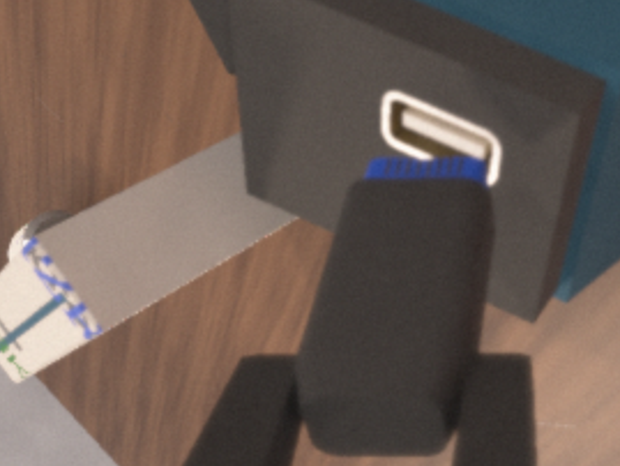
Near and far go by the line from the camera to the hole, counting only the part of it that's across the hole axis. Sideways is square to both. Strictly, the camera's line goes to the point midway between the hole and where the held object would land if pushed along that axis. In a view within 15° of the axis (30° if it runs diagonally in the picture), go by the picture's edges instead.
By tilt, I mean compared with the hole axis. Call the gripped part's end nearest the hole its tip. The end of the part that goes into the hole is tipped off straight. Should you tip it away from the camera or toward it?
toward

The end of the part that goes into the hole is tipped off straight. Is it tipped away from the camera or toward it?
away

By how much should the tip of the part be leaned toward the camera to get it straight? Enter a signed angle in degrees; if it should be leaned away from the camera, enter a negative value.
14°

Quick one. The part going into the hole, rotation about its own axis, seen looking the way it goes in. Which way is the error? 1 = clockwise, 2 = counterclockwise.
2

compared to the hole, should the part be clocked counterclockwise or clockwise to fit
clockwise

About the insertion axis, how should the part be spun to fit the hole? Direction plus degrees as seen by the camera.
CW 13°

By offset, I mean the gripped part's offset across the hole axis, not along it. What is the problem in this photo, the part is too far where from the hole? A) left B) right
B

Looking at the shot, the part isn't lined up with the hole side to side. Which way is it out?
Right

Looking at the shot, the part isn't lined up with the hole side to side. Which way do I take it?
Left

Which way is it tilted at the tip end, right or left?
left

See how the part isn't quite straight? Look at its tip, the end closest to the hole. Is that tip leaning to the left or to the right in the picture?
Left

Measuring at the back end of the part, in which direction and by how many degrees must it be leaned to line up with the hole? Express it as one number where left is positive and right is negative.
+16°
